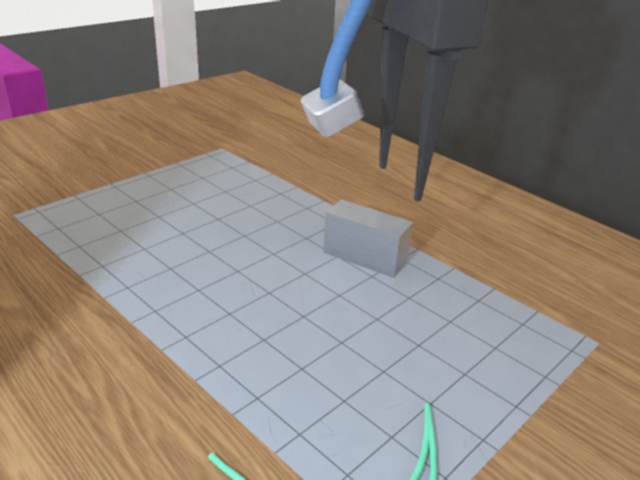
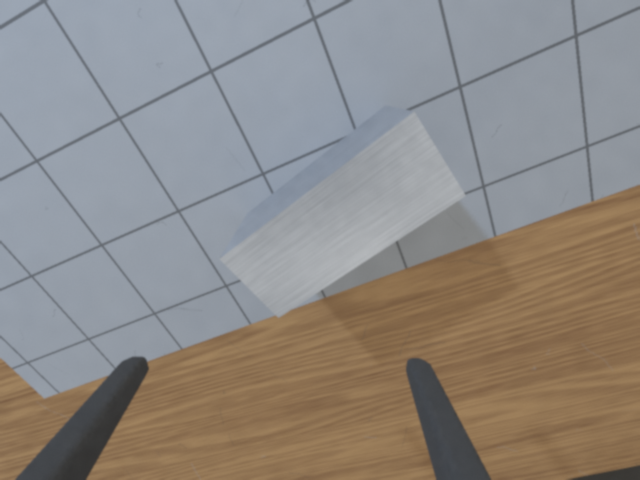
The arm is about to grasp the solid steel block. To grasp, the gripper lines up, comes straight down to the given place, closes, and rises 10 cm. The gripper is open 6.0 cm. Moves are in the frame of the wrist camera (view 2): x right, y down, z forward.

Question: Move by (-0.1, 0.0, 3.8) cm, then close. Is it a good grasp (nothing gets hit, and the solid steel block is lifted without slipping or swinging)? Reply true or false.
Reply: false

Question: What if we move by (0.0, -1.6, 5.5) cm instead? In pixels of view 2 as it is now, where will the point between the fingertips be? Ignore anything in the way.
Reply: (294, 272)

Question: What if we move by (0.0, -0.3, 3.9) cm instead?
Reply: (291, 313)

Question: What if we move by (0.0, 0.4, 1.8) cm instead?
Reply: (285, 354)

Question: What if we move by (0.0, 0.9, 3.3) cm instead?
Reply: (289, 355)

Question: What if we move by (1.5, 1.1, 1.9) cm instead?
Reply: (337, 379)

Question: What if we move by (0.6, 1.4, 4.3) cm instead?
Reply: (308, 359)

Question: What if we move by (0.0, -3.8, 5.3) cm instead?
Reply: (294, 215)
